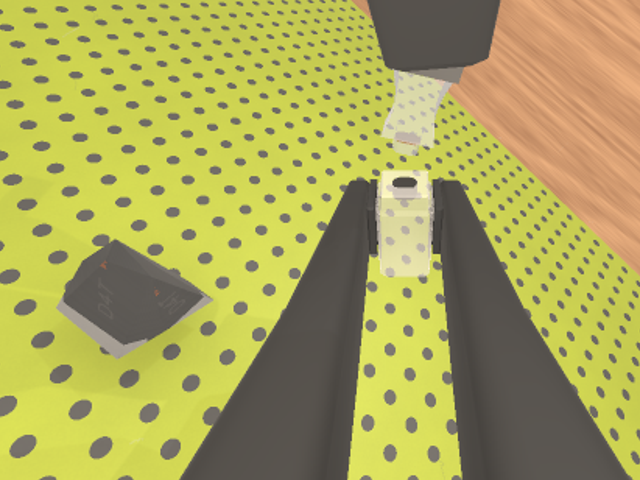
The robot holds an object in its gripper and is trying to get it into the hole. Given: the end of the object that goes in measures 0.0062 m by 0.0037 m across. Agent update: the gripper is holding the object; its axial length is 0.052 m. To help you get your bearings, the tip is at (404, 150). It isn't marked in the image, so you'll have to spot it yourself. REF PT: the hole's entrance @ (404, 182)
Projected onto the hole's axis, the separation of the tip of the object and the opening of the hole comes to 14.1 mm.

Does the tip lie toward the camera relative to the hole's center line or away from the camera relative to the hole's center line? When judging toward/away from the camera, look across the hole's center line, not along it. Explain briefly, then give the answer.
Tip at (404, 150), hole at (404, 182)
Gap along the axis ≈ 14.1 mm
Pushed straight in, it lands at (404, 191)
Its miss has a component of 8.7 px toward the camera
Scale that way ≈ 2.59 px/mm
Offset = 8.7 / 2.59 = 3.4 mm
Final answer: toward
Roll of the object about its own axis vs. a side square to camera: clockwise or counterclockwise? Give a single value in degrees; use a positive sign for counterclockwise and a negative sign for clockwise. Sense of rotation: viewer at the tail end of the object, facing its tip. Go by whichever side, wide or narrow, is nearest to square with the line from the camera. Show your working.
Across its tip, its midline runs from (392, 147) to (417, 152)
Square to the camera, that would run from (392, 147) to (417, 153)
So it's rolled about 2° counterclockwise
Final answer: +2
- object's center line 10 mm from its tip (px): (413, 114)
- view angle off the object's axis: 55°
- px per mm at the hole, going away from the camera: 2.5
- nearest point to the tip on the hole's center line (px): (404, 141)
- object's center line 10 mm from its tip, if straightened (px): (404, 115)
